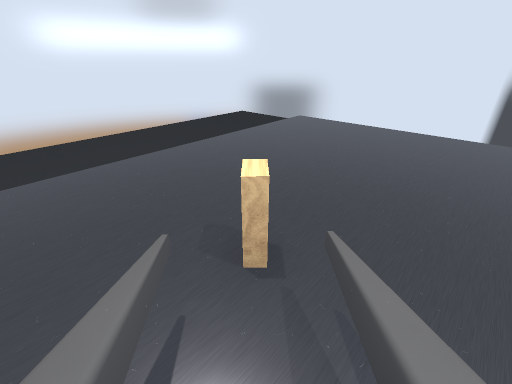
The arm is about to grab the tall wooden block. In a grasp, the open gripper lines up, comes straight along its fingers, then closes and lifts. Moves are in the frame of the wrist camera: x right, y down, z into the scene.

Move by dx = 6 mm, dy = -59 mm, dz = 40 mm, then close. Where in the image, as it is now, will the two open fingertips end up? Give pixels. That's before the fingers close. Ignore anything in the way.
(192, 162) and (320, 161)

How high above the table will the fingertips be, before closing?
98 mm

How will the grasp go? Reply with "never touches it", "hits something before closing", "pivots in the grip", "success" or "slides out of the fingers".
success

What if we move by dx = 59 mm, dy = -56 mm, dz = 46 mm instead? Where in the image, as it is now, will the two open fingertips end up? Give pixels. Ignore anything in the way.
(254, 167) and (377, 165)

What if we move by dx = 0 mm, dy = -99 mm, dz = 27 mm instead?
(180, 112) and (316, 111)

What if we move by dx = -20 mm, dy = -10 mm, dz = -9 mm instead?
(135, 229) and (299, 225)

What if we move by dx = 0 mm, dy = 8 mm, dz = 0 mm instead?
(169, 252) and (325, 249)

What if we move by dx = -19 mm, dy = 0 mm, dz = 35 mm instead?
(160, 233) and (291, 230)

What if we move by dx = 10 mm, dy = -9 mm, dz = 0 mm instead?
(183, 228) and (338, 225)

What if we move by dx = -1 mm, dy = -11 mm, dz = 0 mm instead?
(167, 225) and (323, 222)

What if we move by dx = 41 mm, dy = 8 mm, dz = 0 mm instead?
(228, 253) and (382, 249)
